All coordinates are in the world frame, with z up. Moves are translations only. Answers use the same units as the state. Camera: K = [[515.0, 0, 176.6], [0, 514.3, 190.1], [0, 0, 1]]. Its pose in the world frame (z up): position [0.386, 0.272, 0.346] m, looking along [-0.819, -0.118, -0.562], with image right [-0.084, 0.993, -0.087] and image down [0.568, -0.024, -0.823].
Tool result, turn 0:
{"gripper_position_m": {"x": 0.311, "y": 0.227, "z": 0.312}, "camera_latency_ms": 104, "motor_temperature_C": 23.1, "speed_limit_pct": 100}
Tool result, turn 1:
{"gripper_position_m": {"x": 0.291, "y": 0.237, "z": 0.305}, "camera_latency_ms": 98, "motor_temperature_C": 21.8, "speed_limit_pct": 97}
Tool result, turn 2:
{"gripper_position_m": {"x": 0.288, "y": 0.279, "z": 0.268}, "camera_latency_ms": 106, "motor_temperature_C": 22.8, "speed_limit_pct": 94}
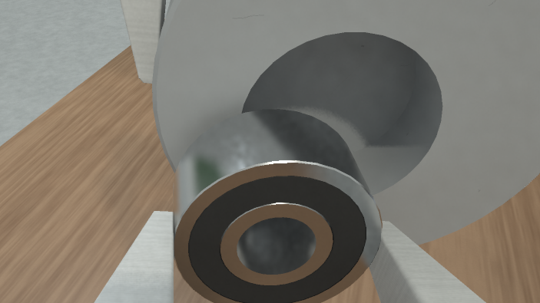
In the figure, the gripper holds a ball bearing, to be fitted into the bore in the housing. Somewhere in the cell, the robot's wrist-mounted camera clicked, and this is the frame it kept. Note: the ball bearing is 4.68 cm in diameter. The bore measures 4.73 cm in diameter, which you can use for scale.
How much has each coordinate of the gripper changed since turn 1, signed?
{"x": -0.003, "y": 0.042, "z": -0.037}
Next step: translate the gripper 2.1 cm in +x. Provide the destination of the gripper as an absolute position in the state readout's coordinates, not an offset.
{"x": 0.309, "y": 0.279, "z": 0.268}
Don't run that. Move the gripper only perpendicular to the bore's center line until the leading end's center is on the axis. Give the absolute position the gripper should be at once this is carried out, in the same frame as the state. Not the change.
{"x": 0.289, "y": 0.297, "z": 0.283}
